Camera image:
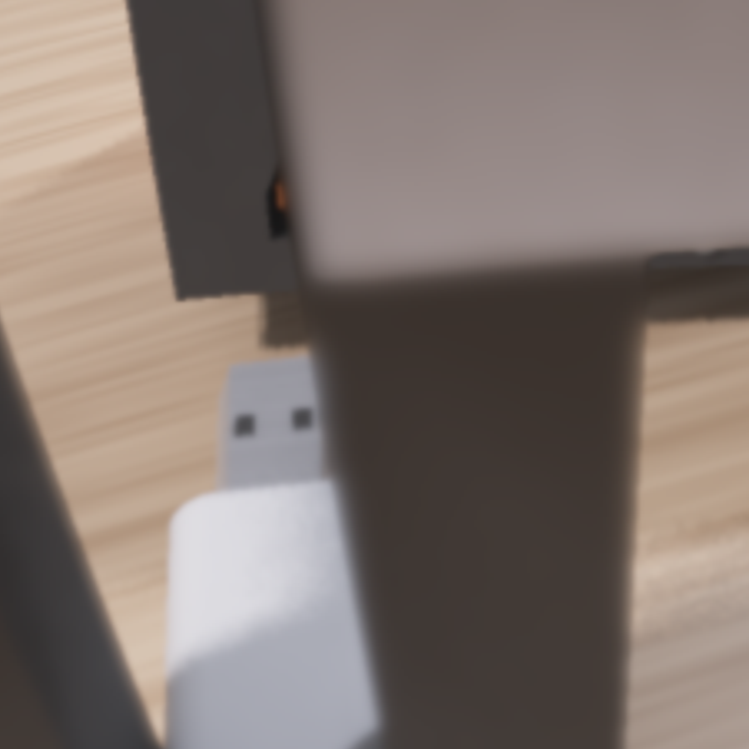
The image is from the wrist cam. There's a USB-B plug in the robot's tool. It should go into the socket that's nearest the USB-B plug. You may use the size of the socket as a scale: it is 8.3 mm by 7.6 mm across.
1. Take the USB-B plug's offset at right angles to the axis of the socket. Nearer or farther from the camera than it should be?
nearer

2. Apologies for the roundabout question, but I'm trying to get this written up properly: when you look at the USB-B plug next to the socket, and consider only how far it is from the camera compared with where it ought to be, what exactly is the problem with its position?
It's too close to the camera

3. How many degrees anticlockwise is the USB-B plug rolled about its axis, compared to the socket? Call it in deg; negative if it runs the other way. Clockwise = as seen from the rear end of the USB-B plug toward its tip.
2

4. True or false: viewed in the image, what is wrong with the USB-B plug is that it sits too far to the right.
False

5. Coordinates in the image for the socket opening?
[318, 198]

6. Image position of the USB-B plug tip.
[282, 398]

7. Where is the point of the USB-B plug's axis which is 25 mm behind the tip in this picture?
[288, 727]

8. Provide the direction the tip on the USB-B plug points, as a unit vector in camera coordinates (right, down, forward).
[-0.14, -0.80, 0.58]

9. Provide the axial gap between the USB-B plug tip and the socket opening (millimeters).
27.2 mm

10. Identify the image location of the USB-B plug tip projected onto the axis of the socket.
[324, 448]

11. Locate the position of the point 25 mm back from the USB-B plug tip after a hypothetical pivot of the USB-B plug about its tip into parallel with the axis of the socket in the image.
[288, 727]

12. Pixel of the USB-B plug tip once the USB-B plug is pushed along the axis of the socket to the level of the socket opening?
[283, 150]
